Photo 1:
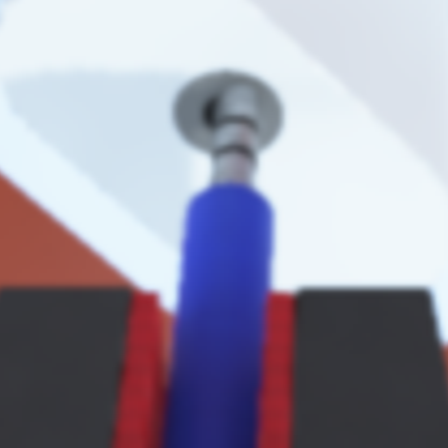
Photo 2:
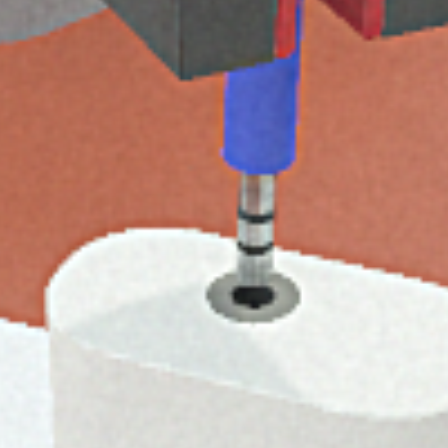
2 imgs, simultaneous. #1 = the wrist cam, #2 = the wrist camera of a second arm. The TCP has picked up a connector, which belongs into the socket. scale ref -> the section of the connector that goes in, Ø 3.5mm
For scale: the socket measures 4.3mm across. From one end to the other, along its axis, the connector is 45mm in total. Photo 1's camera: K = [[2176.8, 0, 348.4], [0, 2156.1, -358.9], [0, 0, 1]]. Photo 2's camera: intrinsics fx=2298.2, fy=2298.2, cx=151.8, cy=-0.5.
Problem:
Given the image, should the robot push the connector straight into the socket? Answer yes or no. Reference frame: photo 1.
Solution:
No. Swing the connector's rear end 2.0 deg to the left, pivoting on its leading end. Move the connector 1 mm to the left and 2 mm away from the viewer. Then slide it straight in.
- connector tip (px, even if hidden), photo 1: (239, 98)
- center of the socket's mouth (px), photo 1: (228, 114)
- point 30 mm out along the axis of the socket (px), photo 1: (190, 397)
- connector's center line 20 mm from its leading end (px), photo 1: (226, 275)
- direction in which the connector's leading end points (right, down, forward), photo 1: [0.00, -0.44, 0.90]
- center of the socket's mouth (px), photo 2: (253, 295)
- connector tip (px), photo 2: (253, 282)
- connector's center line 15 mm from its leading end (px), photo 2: (259, 146)
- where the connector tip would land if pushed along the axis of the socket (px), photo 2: (253, 283)
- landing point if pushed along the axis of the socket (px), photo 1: (239, 97)
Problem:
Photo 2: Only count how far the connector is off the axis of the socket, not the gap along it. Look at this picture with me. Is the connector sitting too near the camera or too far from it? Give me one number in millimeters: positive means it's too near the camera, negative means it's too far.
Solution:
-2 mm
